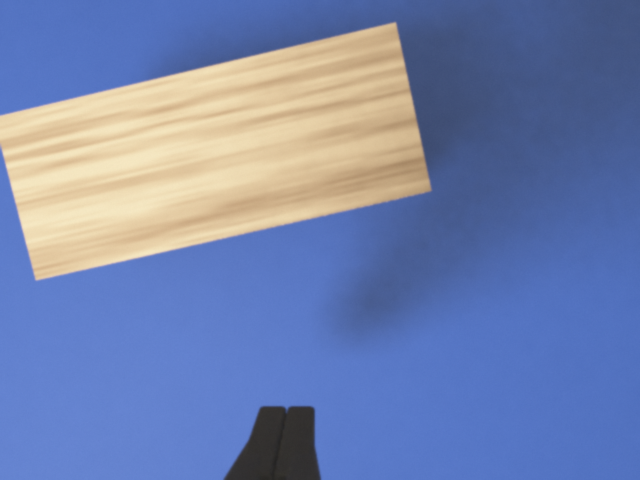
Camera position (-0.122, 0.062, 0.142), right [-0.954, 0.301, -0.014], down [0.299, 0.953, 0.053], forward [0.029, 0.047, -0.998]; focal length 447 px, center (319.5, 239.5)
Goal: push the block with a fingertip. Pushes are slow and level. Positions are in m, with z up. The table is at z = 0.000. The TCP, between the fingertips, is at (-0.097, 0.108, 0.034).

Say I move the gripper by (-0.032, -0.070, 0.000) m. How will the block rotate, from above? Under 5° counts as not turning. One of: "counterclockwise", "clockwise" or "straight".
counterclockwise

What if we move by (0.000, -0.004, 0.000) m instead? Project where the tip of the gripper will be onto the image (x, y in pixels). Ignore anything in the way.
(282, 408)
